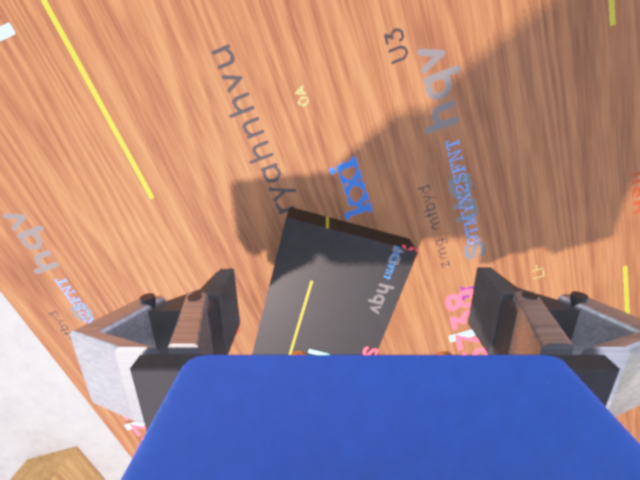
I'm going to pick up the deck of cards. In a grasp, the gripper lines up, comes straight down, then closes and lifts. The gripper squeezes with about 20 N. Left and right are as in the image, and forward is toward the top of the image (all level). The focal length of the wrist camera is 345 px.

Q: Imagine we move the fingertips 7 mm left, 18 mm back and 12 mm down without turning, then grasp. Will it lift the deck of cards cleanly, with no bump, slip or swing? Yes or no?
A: No

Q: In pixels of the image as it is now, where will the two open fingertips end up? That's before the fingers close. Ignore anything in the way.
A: [232, 319] and [438, 319]

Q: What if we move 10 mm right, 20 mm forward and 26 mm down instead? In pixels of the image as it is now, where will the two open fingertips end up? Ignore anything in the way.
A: [270, 227] and [477, 225]

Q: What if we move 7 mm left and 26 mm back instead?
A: [227, 351] and [445, 351]
